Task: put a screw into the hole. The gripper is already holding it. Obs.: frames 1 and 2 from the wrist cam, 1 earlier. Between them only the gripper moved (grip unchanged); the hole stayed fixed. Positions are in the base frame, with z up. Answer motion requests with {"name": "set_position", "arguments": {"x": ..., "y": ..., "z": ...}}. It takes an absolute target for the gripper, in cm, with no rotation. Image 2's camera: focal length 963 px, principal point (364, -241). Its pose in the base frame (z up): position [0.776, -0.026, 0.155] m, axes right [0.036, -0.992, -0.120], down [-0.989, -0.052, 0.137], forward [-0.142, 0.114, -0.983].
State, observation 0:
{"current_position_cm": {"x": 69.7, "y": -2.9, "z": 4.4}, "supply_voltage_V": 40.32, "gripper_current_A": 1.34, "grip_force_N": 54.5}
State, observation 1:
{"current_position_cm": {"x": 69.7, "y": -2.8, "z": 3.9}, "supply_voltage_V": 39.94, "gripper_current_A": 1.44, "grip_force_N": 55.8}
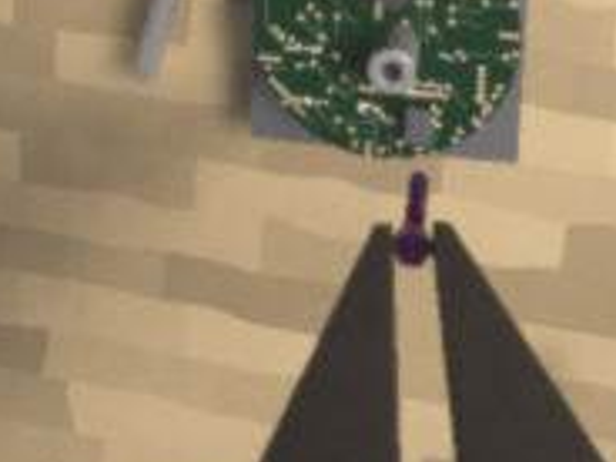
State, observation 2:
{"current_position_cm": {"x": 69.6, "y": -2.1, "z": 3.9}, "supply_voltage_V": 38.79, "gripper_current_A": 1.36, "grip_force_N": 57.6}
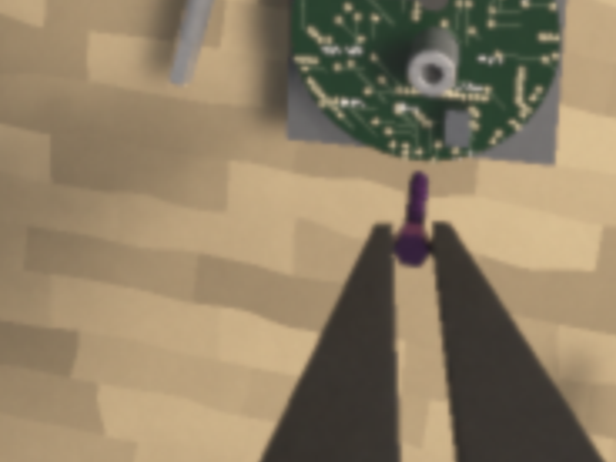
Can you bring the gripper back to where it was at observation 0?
{"name": "set_position", "arguments": {"x": 69.7, "y": -2.9, "z": 4.4}}
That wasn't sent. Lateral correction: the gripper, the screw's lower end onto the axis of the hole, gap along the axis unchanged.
{"name": "set_position", "arguments": {"x": 69.6, "y": -2.1, "z": 3.9}}
